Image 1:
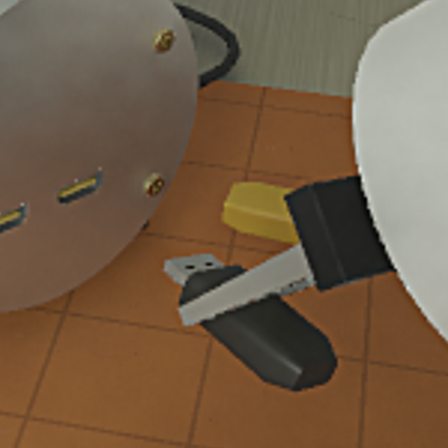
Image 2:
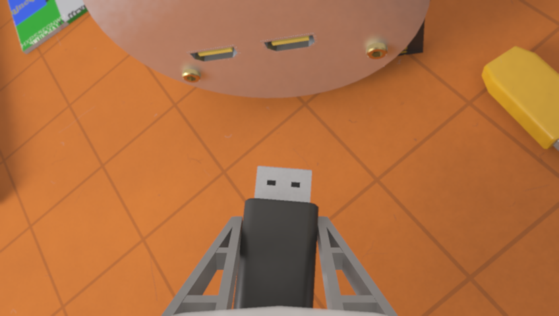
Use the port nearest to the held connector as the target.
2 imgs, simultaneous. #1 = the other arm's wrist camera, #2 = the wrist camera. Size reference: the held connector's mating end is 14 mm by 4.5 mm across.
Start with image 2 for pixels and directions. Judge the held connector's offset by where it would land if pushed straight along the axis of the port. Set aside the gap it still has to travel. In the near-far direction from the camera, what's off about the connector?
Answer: It's too near the camera.
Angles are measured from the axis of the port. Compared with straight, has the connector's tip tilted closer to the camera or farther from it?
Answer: Closer to the camera.
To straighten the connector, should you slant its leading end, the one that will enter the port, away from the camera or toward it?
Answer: away
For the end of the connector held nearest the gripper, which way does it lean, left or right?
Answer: left
